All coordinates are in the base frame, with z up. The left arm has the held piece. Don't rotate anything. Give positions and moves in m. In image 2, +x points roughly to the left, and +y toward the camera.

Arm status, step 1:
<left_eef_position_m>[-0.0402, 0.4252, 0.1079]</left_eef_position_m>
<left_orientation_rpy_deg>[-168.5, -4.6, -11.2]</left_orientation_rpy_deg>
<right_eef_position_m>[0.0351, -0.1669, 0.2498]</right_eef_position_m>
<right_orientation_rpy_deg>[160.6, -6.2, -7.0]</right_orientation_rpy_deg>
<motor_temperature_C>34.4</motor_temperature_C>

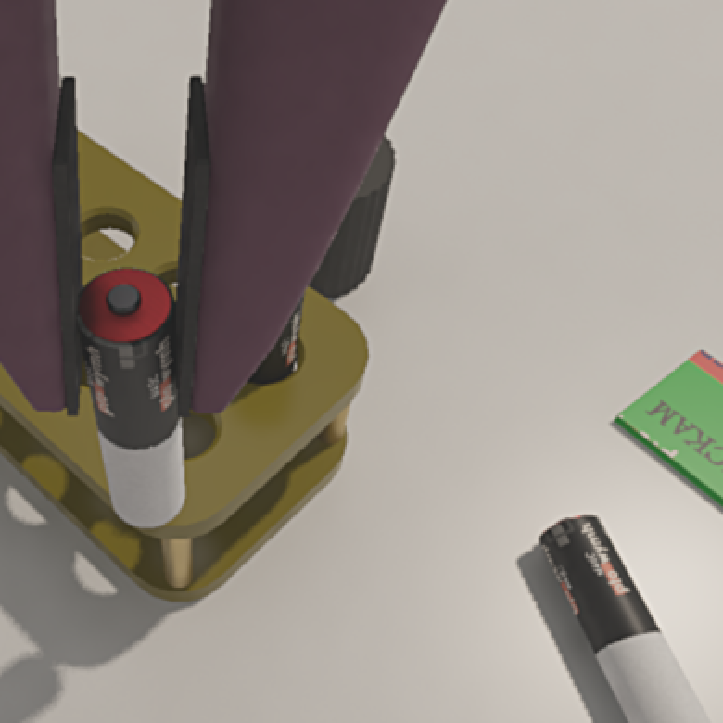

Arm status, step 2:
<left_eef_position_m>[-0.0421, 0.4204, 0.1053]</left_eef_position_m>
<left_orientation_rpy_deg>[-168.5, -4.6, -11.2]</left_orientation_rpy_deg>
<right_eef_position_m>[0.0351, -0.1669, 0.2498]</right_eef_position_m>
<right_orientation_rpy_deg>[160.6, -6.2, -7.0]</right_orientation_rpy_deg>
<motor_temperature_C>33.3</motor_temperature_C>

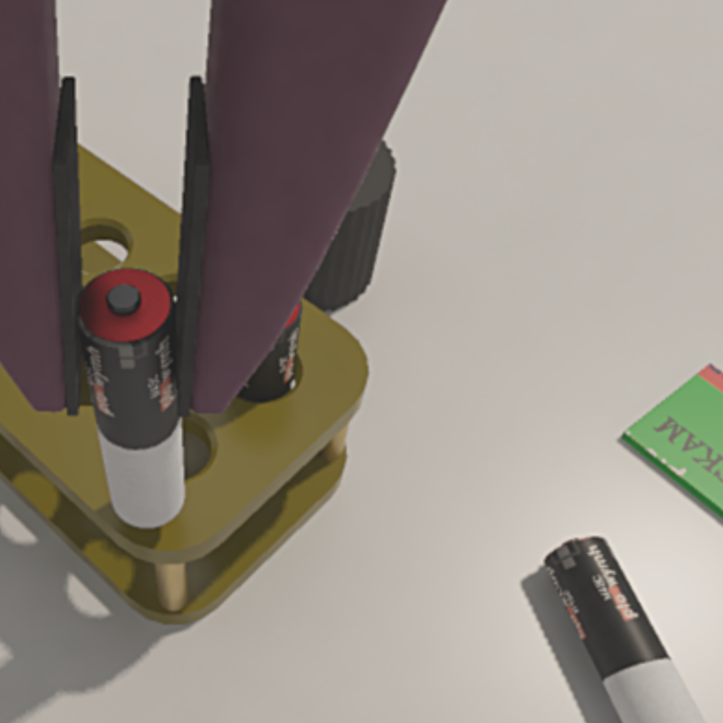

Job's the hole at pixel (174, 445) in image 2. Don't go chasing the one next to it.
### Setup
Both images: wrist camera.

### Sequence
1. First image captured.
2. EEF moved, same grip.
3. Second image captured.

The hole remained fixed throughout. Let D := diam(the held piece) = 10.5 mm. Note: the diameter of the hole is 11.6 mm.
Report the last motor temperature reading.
33.3 C
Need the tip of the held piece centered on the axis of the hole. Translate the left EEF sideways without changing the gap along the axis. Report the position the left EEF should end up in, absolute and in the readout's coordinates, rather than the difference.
[-0.0481, 0.4097, 0.1053]
